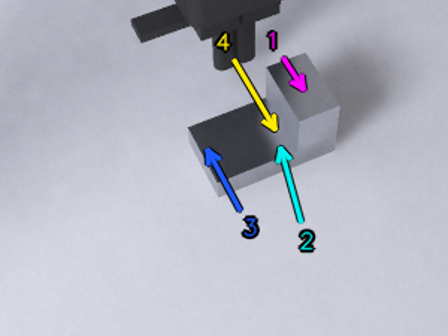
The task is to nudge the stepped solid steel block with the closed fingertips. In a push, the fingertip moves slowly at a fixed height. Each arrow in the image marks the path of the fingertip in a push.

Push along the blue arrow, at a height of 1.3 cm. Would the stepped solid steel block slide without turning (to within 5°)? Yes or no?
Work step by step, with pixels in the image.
The push goes from (239, 209) to (207, 150).
In the image, it goes mostly up.
The center of mass is at (276, 125).
The push's line passes left of the center of mass.
Pushing up, left of the center of mass, turns it clockwise.
Answer: No
